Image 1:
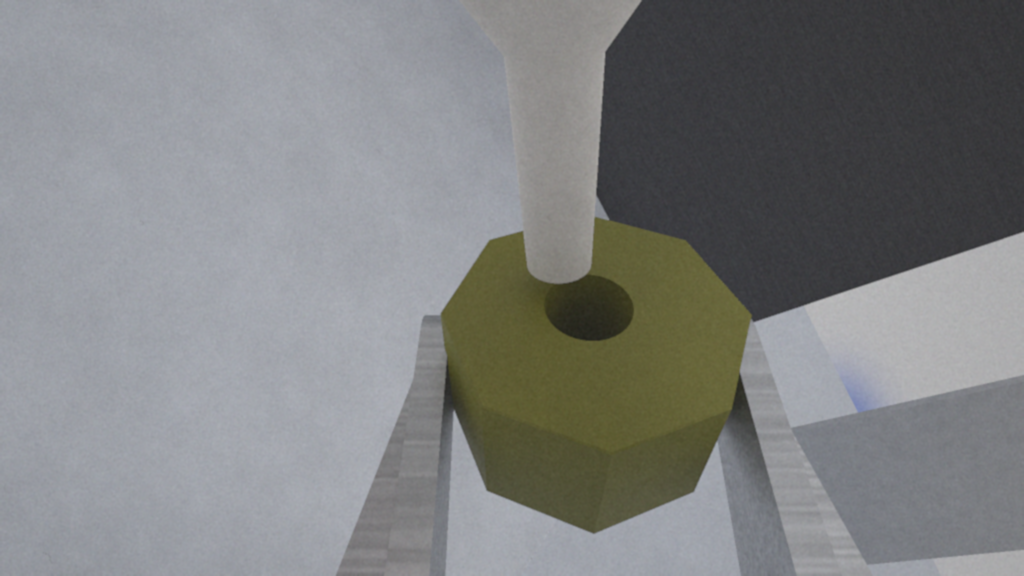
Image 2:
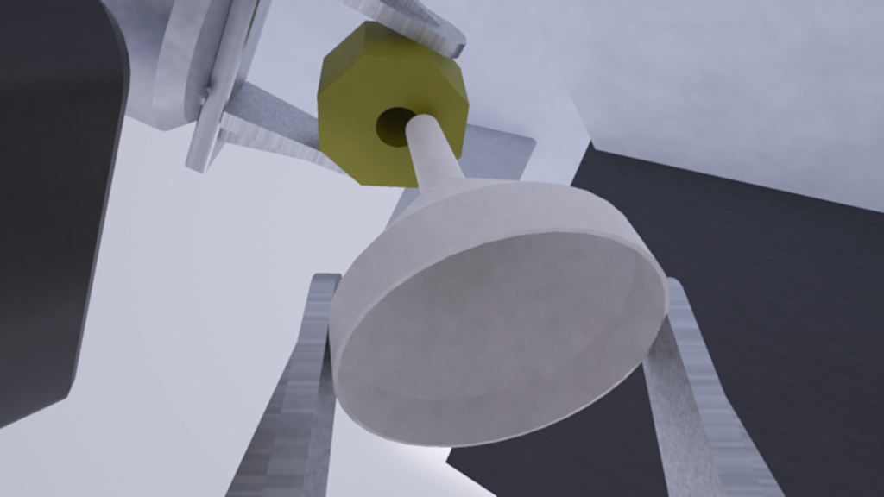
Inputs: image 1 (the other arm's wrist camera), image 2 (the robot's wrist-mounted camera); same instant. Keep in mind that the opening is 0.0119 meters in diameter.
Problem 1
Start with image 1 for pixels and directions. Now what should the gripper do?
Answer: Tilt the held funnel's tail end 5° right and 6° toward the camera, pivoting on its tip. Move the held funnel 4.5 mm right and 4.0 mm toward the camera. Then guide it straight in.
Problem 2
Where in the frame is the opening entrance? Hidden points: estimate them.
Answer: [588, 306]
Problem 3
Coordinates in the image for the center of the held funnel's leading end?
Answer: [559, 263]
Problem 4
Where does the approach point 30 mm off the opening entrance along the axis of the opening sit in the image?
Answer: [615, 103]
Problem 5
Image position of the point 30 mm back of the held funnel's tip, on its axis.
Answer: [553, 34]
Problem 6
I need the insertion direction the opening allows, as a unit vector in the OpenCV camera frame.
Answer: [0.00, 0.69, 0.72]
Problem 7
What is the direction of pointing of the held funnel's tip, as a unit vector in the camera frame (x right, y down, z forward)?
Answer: [0.07, 0.77, 0.64]
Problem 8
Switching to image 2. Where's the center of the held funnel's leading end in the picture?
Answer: [422, 129]
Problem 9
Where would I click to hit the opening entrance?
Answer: [398, 127]
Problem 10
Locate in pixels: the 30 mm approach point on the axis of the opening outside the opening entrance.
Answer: [401, 199]
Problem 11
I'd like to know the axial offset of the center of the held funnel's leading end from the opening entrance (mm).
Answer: 3.5 mm
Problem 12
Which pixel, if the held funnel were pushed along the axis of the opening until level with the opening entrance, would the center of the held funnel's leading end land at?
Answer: [421, 122]
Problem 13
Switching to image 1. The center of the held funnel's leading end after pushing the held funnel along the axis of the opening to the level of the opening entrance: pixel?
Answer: [557, 281]
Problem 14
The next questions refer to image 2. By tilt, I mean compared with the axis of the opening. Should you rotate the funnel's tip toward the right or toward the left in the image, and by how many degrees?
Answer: Toward the right, 8°
